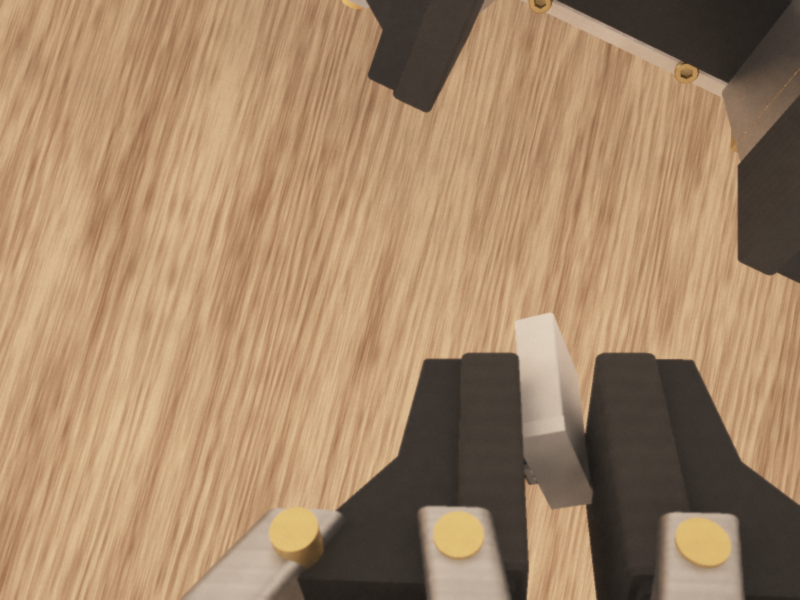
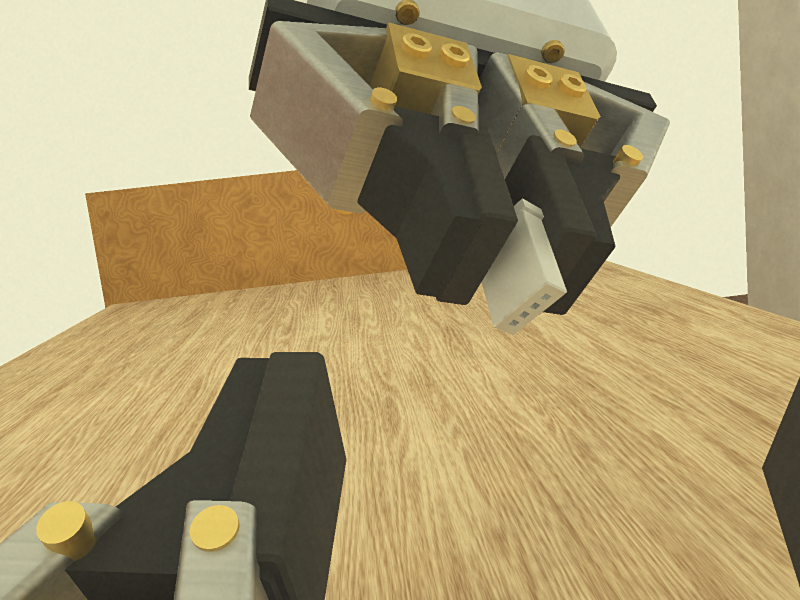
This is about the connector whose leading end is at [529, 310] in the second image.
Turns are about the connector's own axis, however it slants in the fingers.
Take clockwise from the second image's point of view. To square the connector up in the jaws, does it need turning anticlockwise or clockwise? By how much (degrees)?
19 degrees anticlockwise
